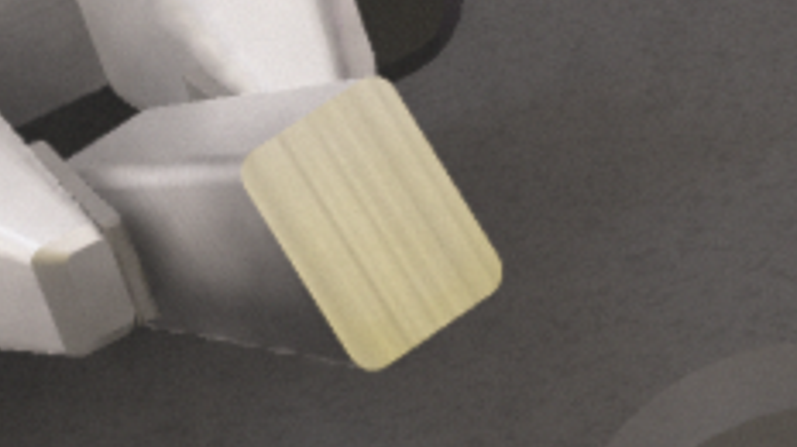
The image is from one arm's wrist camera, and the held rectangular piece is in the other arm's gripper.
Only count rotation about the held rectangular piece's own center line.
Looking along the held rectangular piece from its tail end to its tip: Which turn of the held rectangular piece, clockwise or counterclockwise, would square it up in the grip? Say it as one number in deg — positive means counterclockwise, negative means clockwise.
+7.6
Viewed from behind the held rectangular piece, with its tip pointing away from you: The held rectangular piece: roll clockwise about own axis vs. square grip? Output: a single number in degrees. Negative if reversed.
+7.6
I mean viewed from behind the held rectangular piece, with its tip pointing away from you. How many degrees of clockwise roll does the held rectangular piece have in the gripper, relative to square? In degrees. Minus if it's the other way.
+7.6
